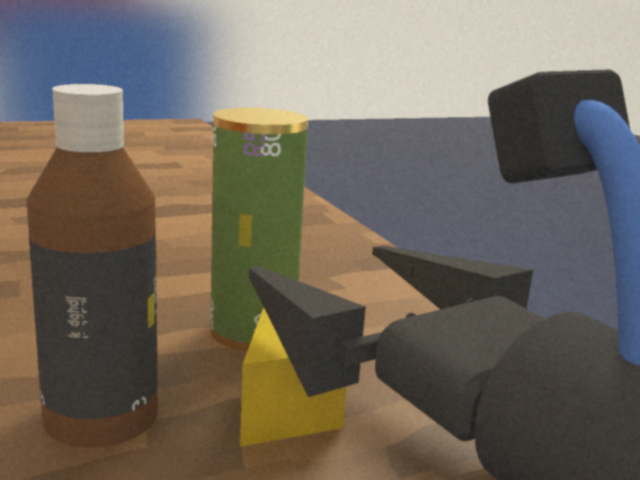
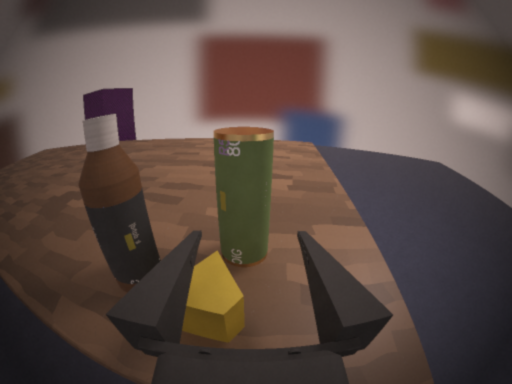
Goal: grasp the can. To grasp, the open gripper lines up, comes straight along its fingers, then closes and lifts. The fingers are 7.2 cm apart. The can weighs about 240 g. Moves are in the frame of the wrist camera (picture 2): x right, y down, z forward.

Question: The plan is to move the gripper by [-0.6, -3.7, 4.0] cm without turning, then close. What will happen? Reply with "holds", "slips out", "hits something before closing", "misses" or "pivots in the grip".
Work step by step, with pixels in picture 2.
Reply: Open fingertips: [205, 185] and [283, 186]
Their height above the table: 8.4 cm
Way in: clear.
The fingers overlap it by 2.0 cm from their tips.
Width at the pads: 5.0 cm
Once gripped, the pads press on it about 15° from head-on.
Weight: about 240 g
Center of mass: [243, 198]
The pads can hold that.
Answer: holds

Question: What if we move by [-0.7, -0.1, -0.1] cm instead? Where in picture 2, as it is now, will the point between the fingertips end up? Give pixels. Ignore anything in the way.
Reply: [240, 232]

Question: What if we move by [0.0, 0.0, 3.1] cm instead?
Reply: [250, 226]

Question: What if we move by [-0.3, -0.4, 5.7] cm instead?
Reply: [248, 218]

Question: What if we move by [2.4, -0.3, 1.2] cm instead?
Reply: [279, 227]
